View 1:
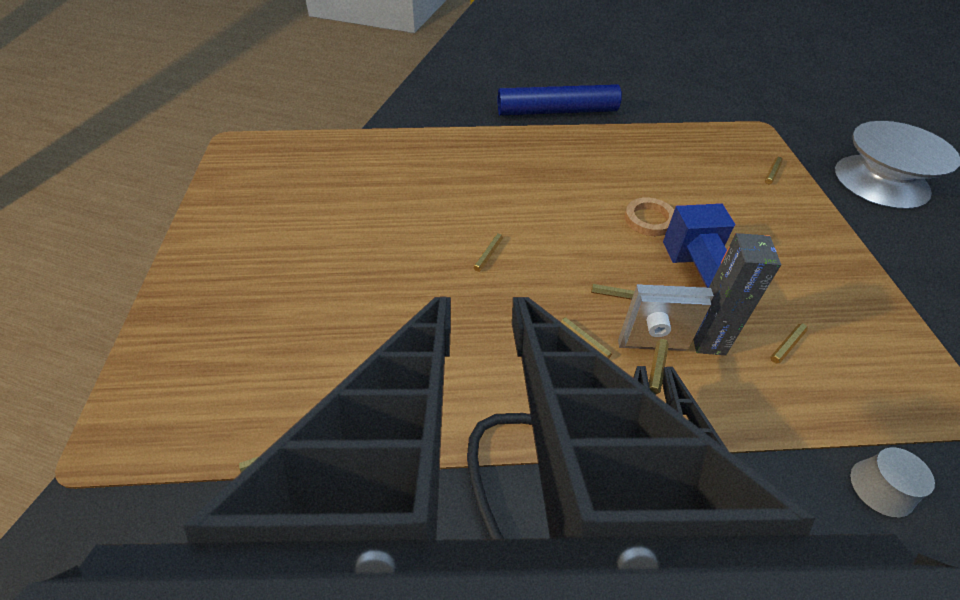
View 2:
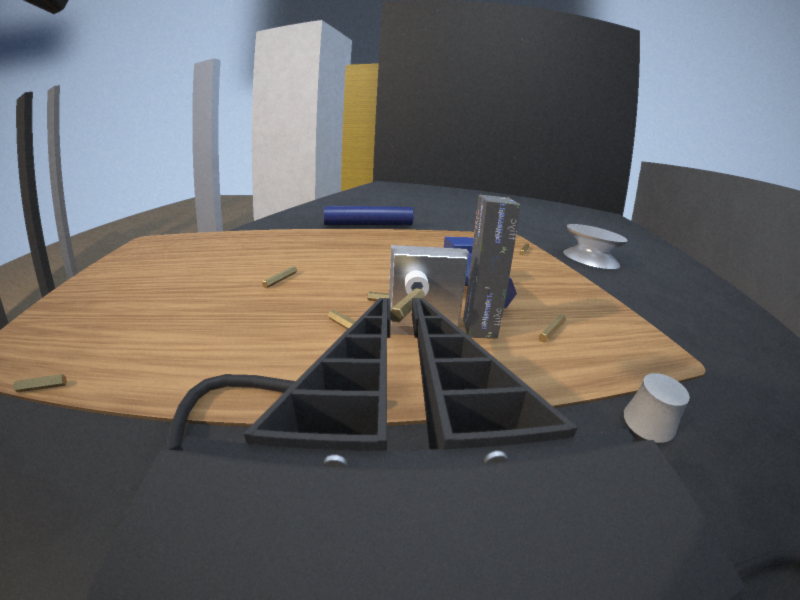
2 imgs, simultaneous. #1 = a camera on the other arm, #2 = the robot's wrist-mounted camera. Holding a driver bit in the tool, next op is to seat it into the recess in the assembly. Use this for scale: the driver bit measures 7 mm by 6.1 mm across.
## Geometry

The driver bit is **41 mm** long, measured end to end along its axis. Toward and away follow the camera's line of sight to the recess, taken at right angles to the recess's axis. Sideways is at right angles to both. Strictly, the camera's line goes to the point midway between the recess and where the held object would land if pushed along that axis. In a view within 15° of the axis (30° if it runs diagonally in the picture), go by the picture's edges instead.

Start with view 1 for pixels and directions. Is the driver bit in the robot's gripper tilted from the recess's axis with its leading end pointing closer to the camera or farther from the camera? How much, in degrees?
Farther, 16 degrees
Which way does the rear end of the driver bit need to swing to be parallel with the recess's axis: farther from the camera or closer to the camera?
Farther
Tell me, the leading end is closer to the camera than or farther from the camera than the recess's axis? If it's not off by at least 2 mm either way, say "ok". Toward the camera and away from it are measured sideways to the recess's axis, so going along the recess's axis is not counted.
ok
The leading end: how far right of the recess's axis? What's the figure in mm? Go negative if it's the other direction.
0.2
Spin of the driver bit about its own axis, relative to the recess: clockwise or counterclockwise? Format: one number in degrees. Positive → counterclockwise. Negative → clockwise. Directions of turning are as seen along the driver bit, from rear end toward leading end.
2
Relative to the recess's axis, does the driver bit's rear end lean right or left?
Left
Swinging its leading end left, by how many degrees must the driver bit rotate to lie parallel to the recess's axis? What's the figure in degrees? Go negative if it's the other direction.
14
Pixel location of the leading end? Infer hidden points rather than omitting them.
(662, 342)
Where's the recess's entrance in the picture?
(660, 330)
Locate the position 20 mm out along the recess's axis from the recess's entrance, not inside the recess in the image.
(665, 357)
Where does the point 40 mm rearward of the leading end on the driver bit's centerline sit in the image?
(654, 389)
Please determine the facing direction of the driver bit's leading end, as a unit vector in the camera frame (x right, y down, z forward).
[0.36, -0.58, 0.73]
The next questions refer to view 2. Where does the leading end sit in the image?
(418, 294)
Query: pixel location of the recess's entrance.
(417, 287)
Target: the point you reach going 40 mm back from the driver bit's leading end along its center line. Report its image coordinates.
(396, 314)
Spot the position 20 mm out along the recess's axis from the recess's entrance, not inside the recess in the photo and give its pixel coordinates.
(420, 303)
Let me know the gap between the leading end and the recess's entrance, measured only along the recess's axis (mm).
8.9 mm
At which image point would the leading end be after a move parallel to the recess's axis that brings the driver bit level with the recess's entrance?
(417, 287)
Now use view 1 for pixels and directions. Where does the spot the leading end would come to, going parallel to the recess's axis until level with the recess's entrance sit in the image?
(660, 330)
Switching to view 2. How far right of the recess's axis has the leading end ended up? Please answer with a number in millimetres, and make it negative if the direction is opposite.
0.2
